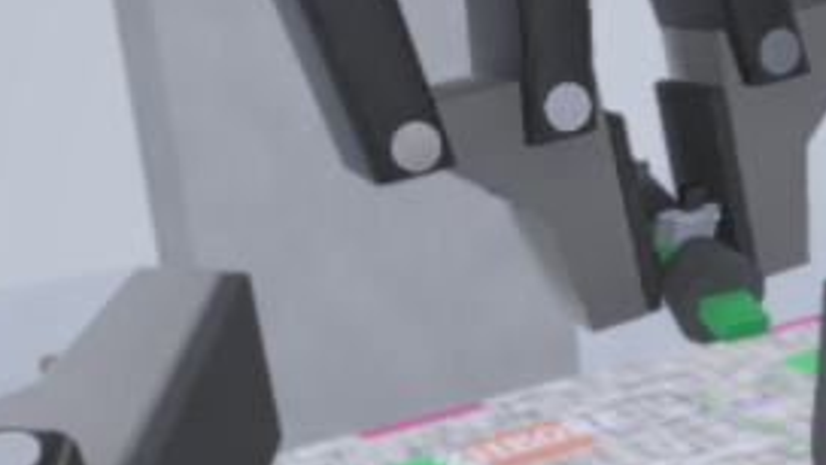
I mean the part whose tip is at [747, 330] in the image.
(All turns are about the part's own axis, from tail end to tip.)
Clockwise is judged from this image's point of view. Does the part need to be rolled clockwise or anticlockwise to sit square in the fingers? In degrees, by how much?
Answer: Anticlockwise, 10 degrees
